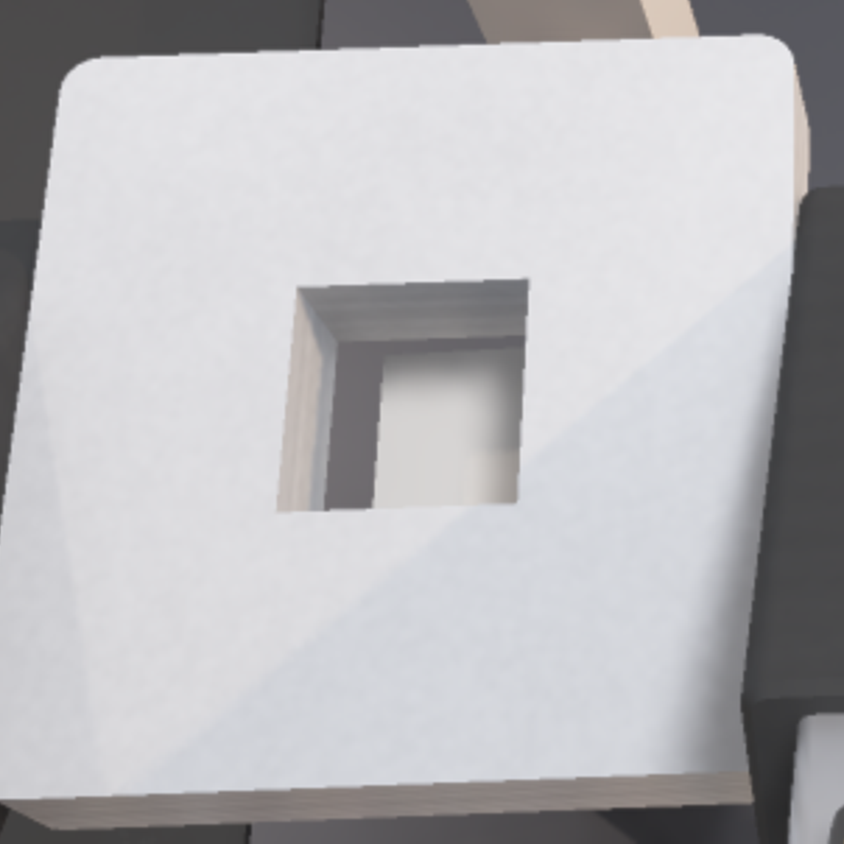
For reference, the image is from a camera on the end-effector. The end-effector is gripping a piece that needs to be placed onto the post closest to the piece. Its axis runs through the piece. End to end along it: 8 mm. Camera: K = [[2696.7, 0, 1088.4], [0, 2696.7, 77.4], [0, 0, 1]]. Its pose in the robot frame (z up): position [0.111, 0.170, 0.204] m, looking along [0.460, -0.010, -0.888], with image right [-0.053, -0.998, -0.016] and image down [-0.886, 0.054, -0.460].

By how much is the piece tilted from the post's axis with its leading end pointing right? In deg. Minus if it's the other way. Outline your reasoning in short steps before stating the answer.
Leading end at (441, 443)
10 mm back along its center line: (396, 381)
If it were straight, that would be at (394, 374)
The difference has a component of 3.2 px right
At about 20.49 px/mm, that's 3.2 / 20.49 = 0.2 mm
Its rear end leans asin(0.2 / 10) = 1° that way, so its leading end points left
Answer: -1

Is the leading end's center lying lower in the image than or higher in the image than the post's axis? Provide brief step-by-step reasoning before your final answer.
Leading end at (441, 443), post at (478, 444)
Gap along the axis ≈ 3.5 mm
Pushed straight on, it lands at (456, 466)
Its miss has a component of 21.9 px down in the image
Scale that way ≈ 18.01 px/mm
Offset = 21.9 / 18.01 = 1.2 mm
Answer: Lower

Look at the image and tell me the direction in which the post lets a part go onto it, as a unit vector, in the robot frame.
[0.00, 0.00, -1.00]

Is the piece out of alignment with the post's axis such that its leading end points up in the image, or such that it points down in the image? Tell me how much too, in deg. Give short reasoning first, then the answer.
Leading end at (441, 443)
10 mm back along its center line: (396, 381)
If it were straight, that would be at (394, 374)
The difference has a component of 7.1 px down in the image
At about 19.47 px/mm, that's 7.1 / 19.47 = 0.4 mm
Its rear end leans asin(0.4 / 10) = 2° that way, so its leading end points up in the image
Answer: Up, 2 degrees

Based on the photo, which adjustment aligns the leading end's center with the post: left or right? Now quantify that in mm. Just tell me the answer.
Right, 1.1 mm

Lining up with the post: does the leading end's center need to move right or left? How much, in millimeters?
Right, 1.1 mm

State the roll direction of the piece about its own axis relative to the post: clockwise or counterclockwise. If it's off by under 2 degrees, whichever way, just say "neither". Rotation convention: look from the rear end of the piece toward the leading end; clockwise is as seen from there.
neither

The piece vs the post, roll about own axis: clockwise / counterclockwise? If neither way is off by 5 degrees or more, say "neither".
neither

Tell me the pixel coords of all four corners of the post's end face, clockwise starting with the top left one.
(384, 355), (583, 344), (576, 536), (370, 548)

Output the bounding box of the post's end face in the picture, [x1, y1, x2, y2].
[370, 344, 583, 548]

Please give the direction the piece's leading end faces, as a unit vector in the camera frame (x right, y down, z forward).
[0.00, 0.43, 0.90]
